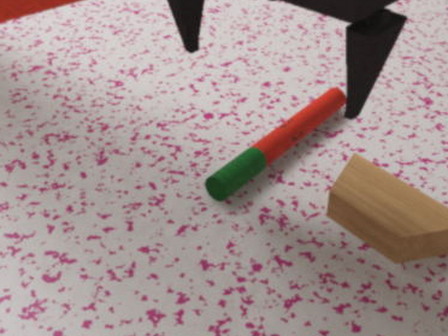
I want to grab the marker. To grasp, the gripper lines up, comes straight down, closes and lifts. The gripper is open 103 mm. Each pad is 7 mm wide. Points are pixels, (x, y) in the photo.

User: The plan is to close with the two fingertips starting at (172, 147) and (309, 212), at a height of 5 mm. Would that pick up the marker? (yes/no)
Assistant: yes
